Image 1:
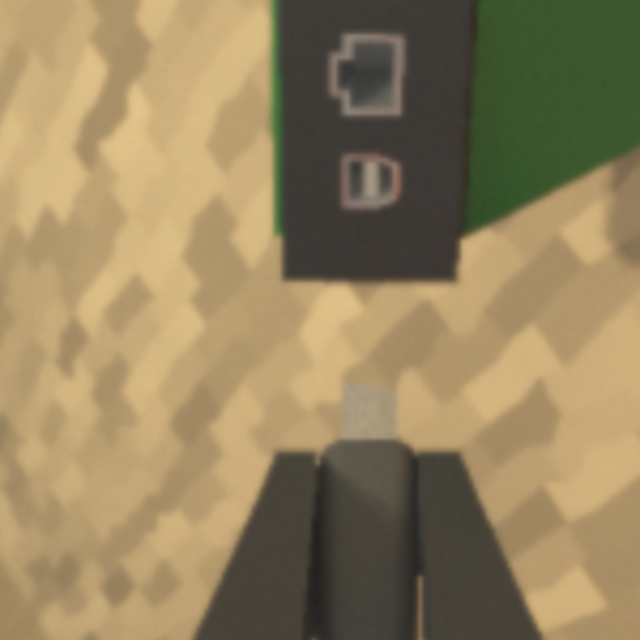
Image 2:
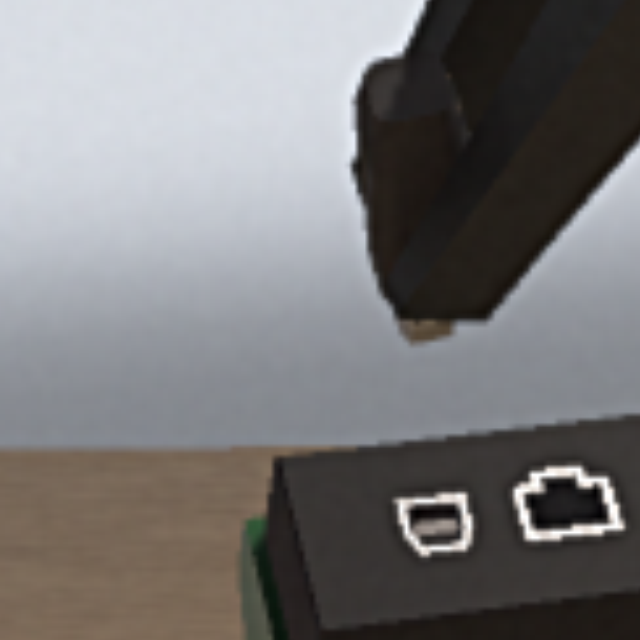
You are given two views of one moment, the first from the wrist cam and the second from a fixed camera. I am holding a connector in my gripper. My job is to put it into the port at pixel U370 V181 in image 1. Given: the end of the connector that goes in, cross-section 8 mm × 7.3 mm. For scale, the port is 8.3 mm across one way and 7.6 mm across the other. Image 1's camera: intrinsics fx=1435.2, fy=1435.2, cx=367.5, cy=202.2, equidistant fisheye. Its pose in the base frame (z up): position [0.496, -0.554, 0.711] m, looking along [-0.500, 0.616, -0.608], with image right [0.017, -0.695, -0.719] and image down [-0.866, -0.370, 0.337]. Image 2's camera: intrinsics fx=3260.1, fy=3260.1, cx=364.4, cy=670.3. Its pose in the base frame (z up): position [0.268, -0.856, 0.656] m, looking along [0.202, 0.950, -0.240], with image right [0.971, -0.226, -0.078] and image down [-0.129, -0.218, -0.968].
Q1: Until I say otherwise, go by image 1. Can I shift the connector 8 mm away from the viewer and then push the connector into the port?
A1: Not yet. That move goes the wrong way. Tilt the connector's back end 10 degrees toward the viewer, pivoting on its tip. Shift the connector 8 mm toward the viewer. Then slide it straight in.
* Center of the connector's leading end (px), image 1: (370, 402)
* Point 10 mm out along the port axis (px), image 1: (370, 211)
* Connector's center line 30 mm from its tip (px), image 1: (367, 573)
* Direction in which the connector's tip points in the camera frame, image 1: [0.01, -0.64, 0.77]
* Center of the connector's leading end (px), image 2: (426, 320)
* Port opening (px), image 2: (437, 524)
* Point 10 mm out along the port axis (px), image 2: (445, 485)
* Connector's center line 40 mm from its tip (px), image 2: (410, 126)
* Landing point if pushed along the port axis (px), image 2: (383, 530)
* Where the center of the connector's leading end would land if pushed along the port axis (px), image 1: (369, 222)

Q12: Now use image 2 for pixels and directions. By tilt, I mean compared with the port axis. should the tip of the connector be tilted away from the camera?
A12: no

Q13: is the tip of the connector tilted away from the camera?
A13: yes
